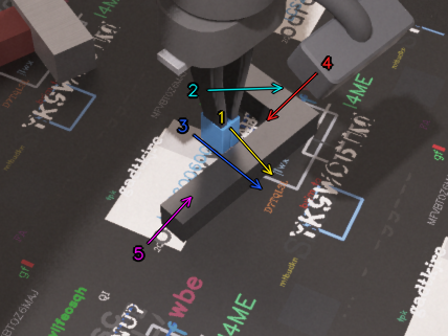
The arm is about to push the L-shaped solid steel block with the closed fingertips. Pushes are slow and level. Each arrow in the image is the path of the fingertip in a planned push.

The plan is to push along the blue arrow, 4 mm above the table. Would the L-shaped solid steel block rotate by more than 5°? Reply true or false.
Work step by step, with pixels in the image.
The push goes from [194, 135] to [260, 188].
In the image, it goes mostly right.
The center of mass is at [245, 141]. Projected to the push's height, it's at [245, 146].
The push's line passes below the center of mass.
Pushing right, below the center of mass, turns it counterclockwise.
Answer: true
